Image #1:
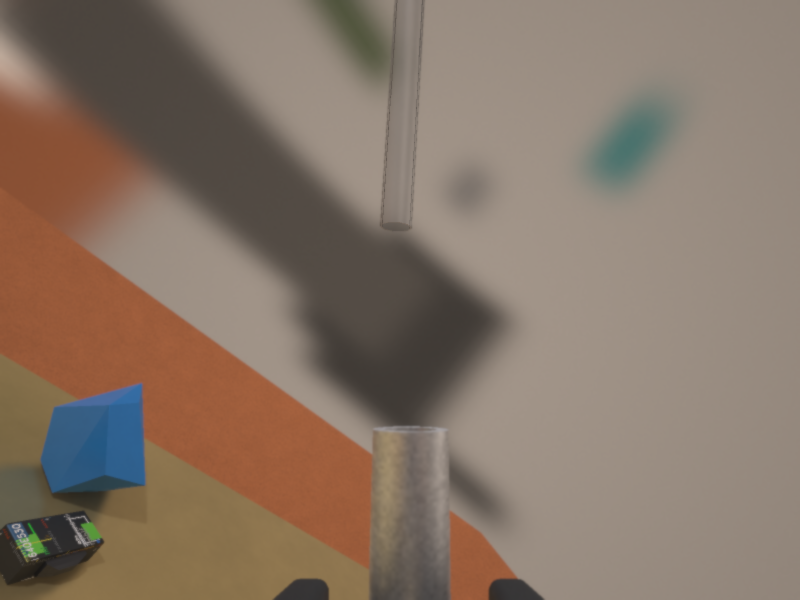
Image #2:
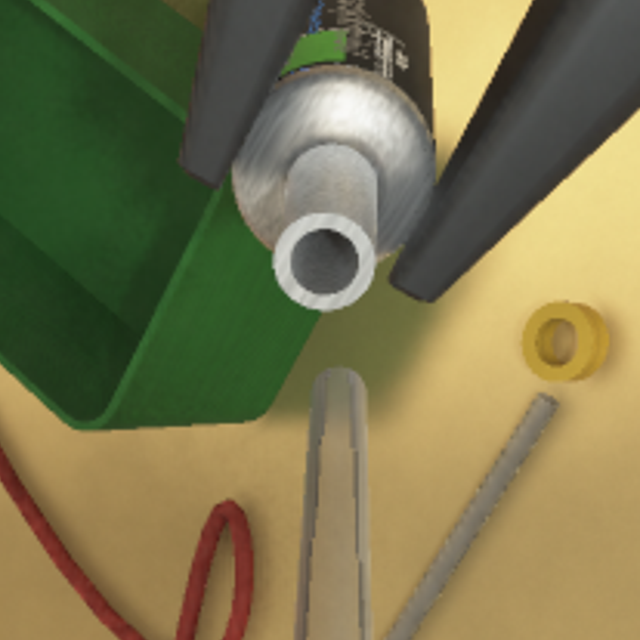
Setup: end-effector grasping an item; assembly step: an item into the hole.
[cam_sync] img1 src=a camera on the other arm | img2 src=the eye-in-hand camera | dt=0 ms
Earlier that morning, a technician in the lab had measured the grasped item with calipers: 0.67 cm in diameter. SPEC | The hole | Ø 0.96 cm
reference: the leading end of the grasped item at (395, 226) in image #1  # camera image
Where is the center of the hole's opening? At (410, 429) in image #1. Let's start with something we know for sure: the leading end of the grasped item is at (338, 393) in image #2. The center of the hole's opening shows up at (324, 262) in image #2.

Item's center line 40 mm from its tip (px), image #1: (406, 48)
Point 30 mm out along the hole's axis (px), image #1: (411, 276)
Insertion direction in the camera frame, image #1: [-0.01, 0.98, -0.22]
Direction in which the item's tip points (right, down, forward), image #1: [-0.06, 0.99, -0.09]
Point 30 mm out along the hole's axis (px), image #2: (315, 348)
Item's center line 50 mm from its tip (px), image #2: (335, 545)
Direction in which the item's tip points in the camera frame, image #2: [0.04, -0.43, 0.90]
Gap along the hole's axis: 0.0407 m
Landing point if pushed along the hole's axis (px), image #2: (347, 271)
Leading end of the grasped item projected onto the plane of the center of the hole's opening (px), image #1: (392, 429)
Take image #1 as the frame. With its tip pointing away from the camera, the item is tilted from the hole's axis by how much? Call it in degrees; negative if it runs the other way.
7.6
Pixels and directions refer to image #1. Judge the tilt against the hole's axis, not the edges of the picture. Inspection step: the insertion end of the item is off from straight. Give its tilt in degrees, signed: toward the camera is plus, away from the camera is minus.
-7.6°
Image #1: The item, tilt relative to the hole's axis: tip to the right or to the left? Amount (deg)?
Left, 2.6°
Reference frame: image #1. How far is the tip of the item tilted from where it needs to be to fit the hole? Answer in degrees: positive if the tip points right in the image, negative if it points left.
-2.6°
